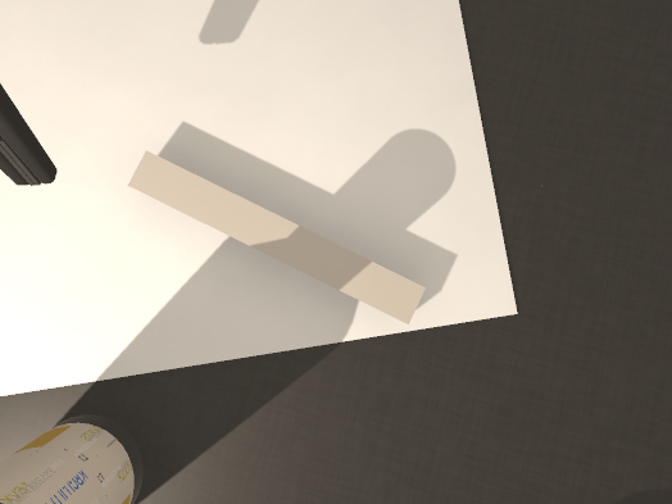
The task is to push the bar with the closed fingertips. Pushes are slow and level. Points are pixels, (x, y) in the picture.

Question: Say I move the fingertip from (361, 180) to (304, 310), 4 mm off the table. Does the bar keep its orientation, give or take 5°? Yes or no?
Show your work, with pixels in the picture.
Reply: In the picture, it goes mostly down.
The center of mass is at (276, 236).
The push's line passes right of the center of mass.
Pushing down, right of the center of mass, turns it clockwise.
Answer: No
